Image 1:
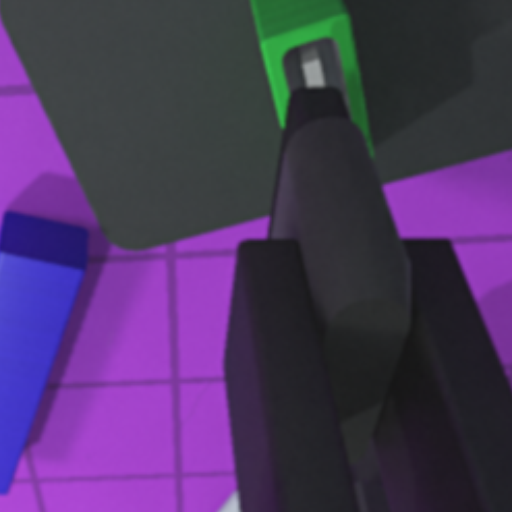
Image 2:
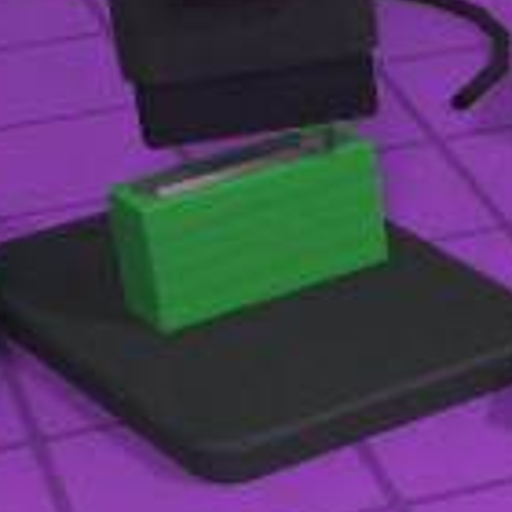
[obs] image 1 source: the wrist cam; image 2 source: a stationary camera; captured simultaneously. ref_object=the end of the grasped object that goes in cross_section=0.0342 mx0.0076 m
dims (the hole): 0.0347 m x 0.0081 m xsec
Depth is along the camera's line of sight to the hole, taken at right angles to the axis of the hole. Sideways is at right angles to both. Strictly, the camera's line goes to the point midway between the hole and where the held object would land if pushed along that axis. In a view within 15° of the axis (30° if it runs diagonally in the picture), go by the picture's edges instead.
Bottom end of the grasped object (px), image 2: [261, 124]
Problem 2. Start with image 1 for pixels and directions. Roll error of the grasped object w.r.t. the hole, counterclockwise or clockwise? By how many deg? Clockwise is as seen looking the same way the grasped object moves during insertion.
Clockwise, 19°
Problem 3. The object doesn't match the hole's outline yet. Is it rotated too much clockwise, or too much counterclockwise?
It's rotated too much clockwise.
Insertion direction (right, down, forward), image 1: [0.01, -0.73, 0.68]
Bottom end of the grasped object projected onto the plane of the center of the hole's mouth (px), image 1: [291, 159]
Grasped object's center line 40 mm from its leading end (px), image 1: [347, 392]
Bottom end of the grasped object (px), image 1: [298, 188]
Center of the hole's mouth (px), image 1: [328, 141]
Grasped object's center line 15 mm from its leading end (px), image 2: [246, 26]
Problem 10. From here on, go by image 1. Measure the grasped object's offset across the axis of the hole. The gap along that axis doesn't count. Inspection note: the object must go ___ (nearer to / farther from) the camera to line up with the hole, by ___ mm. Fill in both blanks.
Nearer to, 1.2 mm
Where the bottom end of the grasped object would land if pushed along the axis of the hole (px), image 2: [268, 171]
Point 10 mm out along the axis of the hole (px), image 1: [339, 180]
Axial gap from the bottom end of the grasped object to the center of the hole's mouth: 0.74 cm
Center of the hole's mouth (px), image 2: [241, 162]
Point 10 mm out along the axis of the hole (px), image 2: [231, 99]
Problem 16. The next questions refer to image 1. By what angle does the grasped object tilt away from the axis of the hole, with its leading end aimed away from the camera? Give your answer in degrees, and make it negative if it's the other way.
0
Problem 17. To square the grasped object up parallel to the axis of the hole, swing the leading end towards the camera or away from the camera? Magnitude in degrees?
0°
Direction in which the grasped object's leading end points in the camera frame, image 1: [0.01, -0.73, 0.68]
